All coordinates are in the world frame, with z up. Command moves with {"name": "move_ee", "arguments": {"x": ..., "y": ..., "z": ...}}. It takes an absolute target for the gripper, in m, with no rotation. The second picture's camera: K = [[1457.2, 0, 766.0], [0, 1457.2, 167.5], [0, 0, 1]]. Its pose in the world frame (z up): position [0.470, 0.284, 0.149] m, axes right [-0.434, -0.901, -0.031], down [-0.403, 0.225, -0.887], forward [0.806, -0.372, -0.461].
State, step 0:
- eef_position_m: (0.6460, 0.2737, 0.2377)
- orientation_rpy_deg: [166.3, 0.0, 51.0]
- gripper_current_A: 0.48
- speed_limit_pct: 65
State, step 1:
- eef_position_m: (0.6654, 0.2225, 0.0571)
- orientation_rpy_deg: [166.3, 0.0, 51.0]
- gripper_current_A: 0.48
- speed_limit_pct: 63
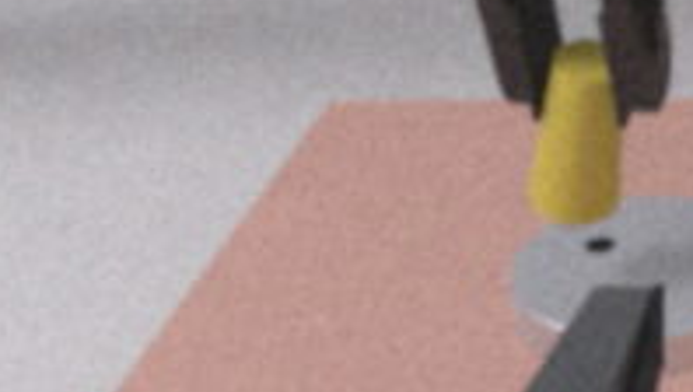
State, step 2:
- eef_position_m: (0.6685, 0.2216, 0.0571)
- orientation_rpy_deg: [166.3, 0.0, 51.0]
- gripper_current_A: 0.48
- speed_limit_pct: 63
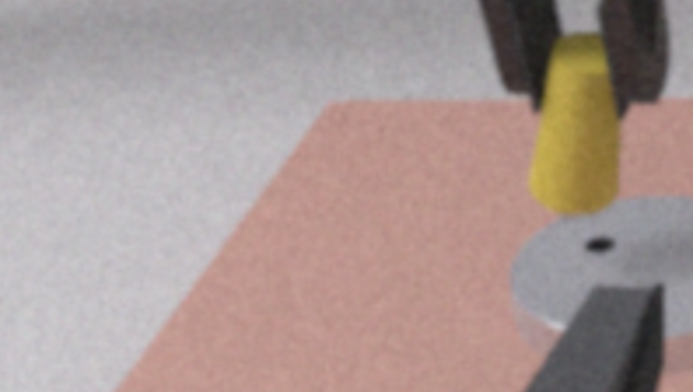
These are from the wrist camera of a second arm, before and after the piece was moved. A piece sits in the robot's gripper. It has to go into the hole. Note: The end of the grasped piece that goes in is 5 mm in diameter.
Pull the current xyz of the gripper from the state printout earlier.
(0.6685, 0.2216, 0.0571)
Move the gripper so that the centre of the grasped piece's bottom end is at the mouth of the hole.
{"name": "move_ee", "arguments": {"x": 0.6758, "y": 0.2149, "z": 0.0453}}
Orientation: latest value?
[166.3, 0.0, 51.0]
